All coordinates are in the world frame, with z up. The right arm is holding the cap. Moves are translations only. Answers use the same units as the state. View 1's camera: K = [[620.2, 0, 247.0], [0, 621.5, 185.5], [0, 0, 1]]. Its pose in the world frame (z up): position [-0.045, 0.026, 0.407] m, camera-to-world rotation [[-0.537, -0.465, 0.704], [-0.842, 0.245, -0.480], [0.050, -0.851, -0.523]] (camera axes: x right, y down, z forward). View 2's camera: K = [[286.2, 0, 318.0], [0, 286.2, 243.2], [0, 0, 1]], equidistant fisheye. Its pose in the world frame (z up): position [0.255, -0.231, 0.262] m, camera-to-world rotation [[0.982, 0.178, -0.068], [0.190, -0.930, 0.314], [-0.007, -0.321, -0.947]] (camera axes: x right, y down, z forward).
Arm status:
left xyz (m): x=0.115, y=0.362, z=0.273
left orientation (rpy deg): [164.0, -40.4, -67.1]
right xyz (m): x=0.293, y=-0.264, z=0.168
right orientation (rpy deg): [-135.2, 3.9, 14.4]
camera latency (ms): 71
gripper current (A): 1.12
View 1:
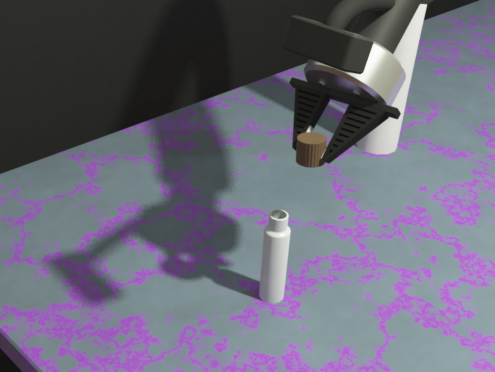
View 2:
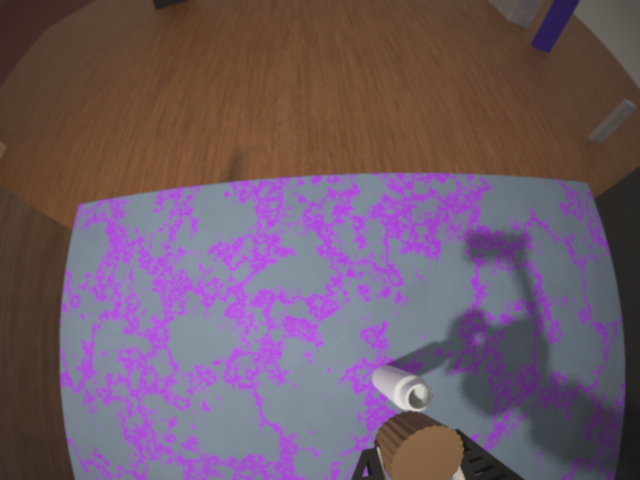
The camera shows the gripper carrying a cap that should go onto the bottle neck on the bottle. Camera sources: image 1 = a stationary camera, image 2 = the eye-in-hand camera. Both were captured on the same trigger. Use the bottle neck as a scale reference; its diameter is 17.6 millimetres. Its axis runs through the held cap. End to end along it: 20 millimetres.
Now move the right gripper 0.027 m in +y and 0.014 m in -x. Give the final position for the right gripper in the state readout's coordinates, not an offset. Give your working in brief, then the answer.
Now at x=0.293, y=-0.264, z=0.168
Move by x=-0.014, y=0.027, z=0.000
x: 0.293 - 0.014 = 0.279
y: -0.264 + 0.027 = -0.237
z: 0.168 + 0.000 = 0.168
So: x=0.279, y=-0.237, z=0.168

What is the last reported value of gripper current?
1.12 A
